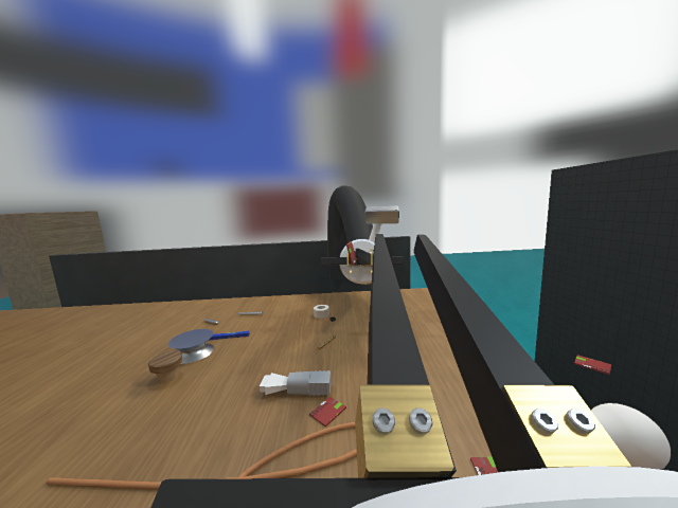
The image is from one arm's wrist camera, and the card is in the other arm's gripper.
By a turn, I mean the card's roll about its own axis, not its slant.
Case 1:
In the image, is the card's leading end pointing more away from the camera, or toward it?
Toward
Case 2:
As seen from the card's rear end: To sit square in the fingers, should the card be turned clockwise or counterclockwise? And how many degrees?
Counterclockwise, 14°
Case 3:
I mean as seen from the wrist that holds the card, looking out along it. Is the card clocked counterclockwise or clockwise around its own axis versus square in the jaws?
Clockwise
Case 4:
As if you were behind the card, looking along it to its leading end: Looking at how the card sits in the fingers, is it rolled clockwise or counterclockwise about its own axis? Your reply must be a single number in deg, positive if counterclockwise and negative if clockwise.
-14
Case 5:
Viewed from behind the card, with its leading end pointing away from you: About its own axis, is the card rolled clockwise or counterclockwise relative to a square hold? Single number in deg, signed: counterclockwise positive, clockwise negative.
-14
